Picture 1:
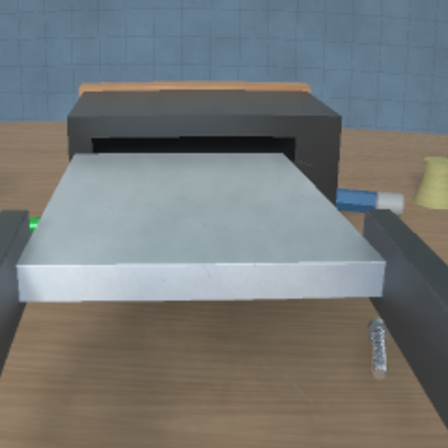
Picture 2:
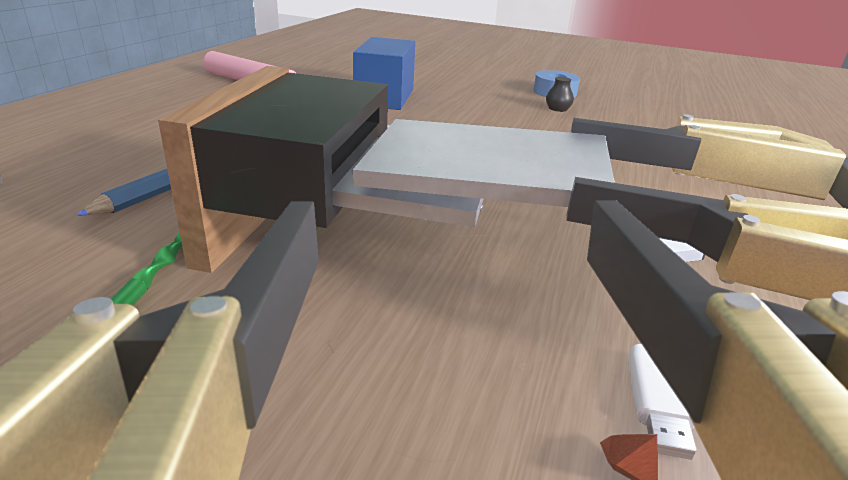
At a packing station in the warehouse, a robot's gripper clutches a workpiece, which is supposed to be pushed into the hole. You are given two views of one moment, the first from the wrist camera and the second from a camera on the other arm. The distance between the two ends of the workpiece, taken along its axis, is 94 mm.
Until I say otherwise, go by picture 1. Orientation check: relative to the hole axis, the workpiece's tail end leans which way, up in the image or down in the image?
Up

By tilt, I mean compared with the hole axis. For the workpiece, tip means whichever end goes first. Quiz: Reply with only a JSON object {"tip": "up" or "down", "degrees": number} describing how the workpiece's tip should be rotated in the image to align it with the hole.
{"tip": "up", "degrees": 3}

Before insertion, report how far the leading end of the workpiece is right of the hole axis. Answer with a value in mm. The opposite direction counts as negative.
-5.1

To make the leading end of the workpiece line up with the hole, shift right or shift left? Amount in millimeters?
Right, 5.1 mm
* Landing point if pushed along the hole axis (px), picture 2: (354, 145)
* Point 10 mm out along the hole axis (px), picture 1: (196, 157)
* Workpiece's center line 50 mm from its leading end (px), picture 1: (189, 209)

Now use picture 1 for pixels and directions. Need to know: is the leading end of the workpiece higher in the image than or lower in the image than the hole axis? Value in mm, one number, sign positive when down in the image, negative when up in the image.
2.0

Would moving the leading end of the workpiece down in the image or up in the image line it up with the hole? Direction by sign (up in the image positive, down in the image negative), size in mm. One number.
2.0
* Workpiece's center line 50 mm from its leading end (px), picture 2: (495, 159)
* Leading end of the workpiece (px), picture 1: (179, 163)
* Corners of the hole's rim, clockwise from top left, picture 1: (91, 138), (295, 136), (294, 161), (92, 163)
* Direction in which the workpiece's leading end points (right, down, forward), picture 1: [-0.03, -0.33, 0.94]
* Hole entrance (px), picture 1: (194, 149)
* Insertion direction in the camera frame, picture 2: [-0.98, -0.16, 0.15]
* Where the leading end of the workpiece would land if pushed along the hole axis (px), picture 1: (178, 155)
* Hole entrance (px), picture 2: (358, 137)
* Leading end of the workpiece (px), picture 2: (376, 148)
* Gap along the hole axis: 9.6 mm

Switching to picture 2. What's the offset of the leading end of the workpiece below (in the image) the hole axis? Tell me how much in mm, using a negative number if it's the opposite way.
3.8

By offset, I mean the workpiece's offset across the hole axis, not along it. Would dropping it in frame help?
No
